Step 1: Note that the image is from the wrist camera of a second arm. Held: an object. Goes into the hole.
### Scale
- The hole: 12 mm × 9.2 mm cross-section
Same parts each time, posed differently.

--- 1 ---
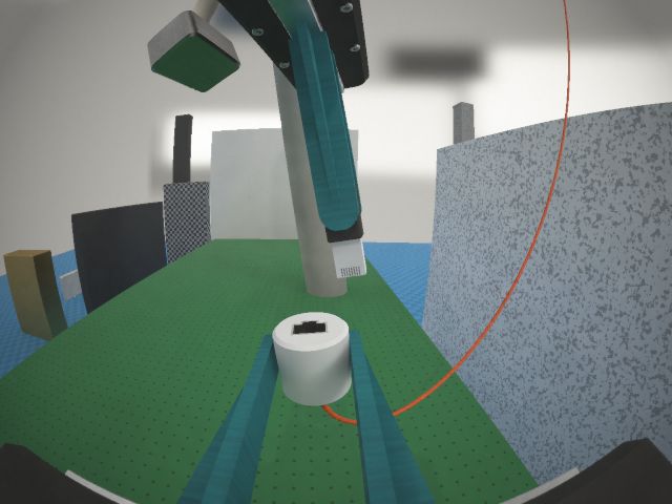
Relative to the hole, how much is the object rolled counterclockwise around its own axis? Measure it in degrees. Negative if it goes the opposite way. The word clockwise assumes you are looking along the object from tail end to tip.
-12
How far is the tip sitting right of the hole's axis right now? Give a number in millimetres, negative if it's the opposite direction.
18.3
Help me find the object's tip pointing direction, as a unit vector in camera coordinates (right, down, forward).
[0.17, 0.97, 0.15]
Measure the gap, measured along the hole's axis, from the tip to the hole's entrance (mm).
14.8 mm

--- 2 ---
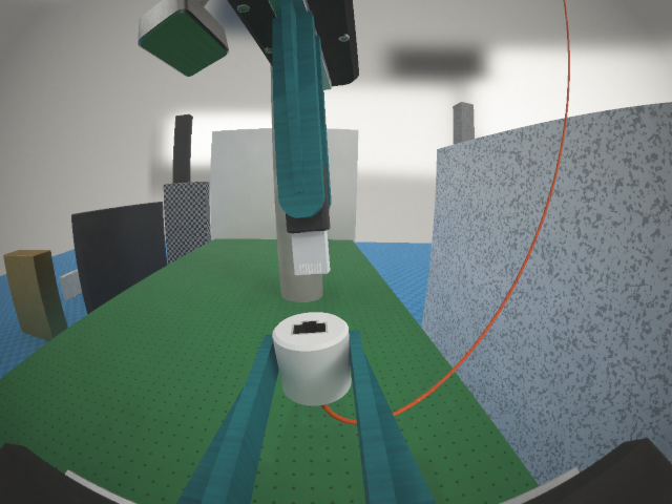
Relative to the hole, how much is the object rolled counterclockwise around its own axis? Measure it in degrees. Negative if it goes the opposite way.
-10
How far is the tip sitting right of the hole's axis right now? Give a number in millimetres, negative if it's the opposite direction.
3.3
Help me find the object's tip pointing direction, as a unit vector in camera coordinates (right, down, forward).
[0.07, 0.99, 0.09]
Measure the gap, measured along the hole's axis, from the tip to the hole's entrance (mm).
20.8 mm

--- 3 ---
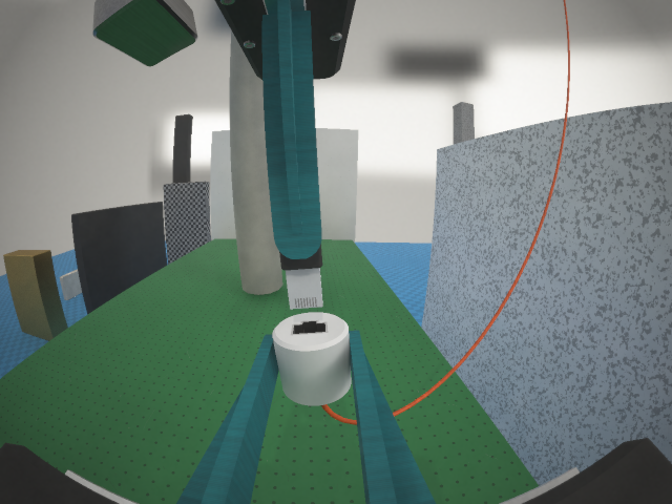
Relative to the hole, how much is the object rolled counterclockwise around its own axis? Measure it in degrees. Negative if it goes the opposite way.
0
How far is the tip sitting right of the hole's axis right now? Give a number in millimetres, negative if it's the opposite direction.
0.0
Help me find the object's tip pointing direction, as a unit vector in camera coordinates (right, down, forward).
[0.06, 0.97, 0.23]
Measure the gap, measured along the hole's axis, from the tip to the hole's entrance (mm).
9.9 mm

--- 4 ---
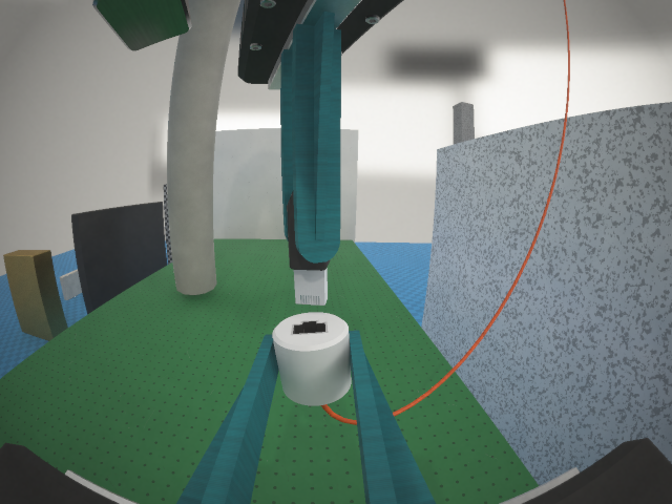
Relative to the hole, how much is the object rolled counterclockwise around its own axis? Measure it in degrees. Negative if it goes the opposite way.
-11
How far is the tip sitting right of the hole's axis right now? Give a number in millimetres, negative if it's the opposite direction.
2.1
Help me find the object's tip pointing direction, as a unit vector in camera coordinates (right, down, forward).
[0.01, 0.97, 0.26]
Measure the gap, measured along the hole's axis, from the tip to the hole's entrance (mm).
6.9 mm

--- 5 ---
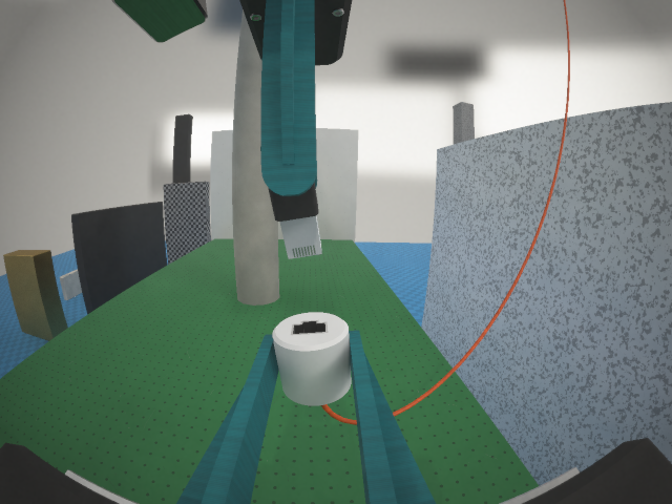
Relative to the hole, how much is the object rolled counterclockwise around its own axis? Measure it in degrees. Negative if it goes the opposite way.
0
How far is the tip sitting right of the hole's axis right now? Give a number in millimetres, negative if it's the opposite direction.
1.3
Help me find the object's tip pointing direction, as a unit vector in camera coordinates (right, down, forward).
[0.12, 0.86, 0.50]
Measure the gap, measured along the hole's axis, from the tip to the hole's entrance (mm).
28.8 mm

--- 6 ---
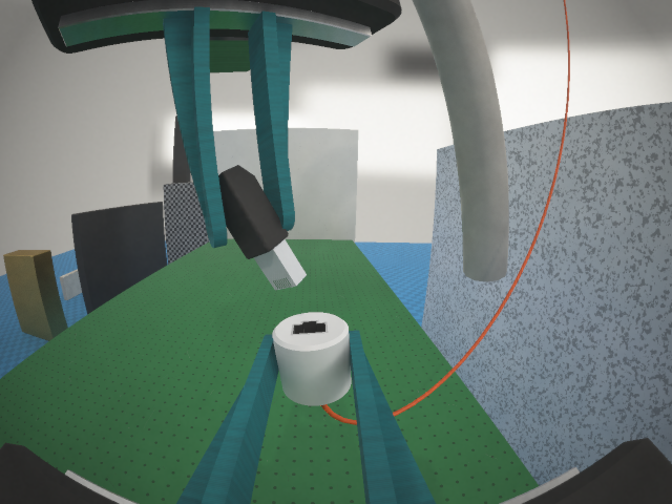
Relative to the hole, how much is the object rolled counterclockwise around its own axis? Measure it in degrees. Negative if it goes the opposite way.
-35
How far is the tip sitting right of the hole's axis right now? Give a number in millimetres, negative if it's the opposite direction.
-4.8
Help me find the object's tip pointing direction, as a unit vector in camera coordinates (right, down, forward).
[0.47, 0.83, 0.29]
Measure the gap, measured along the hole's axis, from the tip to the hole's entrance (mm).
18.4 mm
